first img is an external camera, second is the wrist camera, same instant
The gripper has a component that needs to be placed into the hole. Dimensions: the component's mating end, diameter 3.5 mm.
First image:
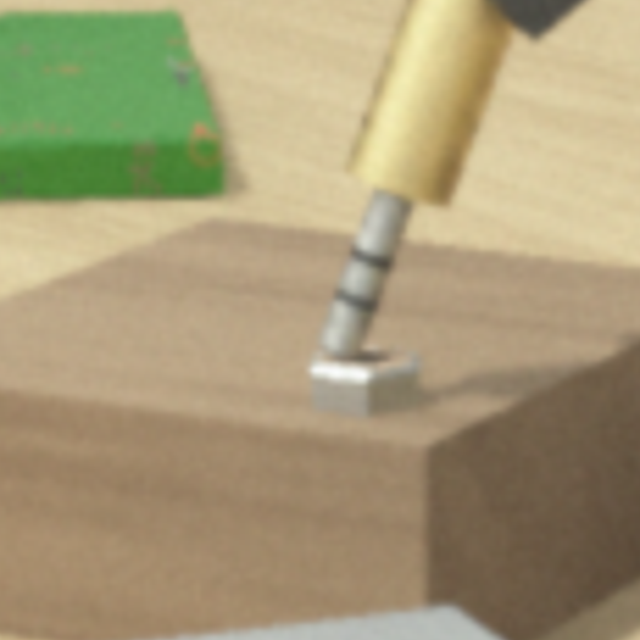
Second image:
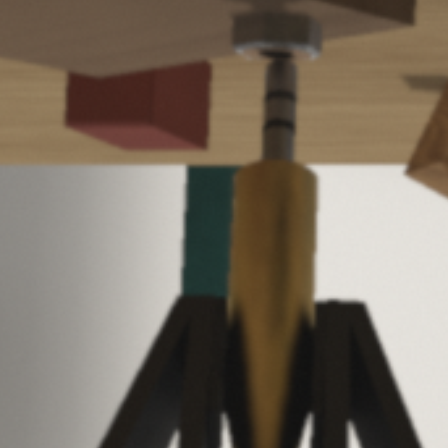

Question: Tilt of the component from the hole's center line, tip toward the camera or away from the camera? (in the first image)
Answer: toward

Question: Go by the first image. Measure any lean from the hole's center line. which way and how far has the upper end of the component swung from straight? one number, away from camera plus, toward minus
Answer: +5°

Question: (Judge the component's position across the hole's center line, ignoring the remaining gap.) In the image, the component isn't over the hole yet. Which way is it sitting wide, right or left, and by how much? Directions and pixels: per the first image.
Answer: Left, 2.3 mm

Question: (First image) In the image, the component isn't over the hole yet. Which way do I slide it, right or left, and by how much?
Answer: Right, 2.3 mm

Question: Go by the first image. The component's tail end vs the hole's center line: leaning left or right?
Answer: right

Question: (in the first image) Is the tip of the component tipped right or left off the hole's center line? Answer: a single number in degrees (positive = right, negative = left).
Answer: -20

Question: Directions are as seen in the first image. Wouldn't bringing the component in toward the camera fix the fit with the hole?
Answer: No
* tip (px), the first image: [336, 355]
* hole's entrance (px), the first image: [365, 358]
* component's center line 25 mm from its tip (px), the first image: [445, 55]
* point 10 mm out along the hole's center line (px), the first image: [364, 234]
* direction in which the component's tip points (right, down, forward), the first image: [-0.35, 0.92, 0.17]
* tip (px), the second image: [281, 64]
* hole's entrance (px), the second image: [276, 54]
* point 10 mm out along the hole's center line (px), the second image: [272, 147]
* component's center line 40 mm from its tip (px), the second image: [266, 412]
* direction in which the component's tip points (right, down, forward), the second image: [0.03, -0.92, 0.39]
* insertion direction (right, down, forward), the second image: [0.04, -1.00, 0.04]
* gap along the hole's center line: 0.6 mm
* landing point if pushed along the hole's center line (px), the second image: [282, 58]
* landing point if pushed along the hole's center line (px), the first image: [336, 362]

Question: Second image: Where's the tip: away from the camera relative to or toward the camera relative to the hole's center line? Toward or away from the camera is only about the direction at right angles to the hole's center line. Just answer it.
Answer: away

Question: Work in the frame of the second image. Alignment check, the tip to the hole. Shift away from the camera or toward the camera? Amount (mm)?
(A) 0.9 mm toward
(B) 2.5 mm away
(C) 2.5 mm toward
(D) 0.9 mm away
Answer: C
